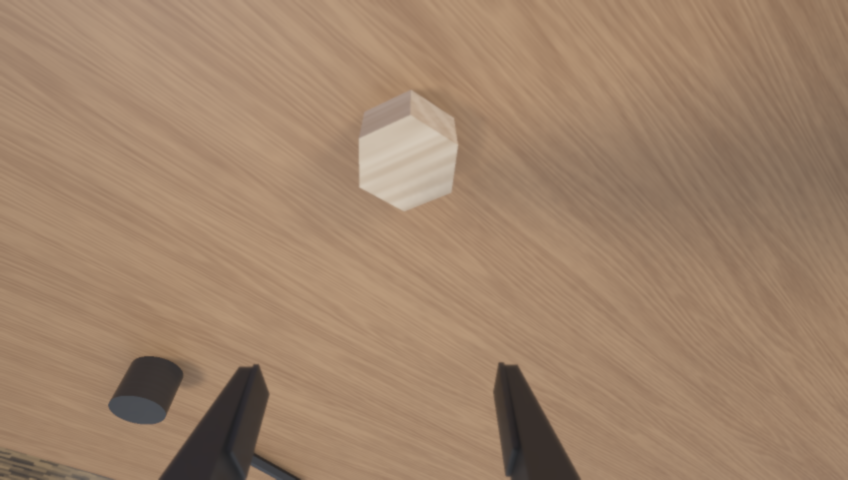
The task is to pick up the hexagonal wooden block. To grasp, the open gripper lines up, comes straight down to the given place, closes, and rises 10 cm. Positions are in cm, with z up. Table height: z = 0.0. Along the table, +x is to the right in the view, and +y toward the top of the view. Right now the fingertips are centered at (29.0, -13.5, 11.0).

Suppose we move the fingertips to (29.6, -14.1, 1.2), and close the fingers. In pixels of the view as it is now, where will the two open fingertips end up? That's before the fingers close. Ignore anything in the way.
(337, 197) and (479, 197)

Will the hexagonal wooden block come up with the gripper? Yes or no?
No
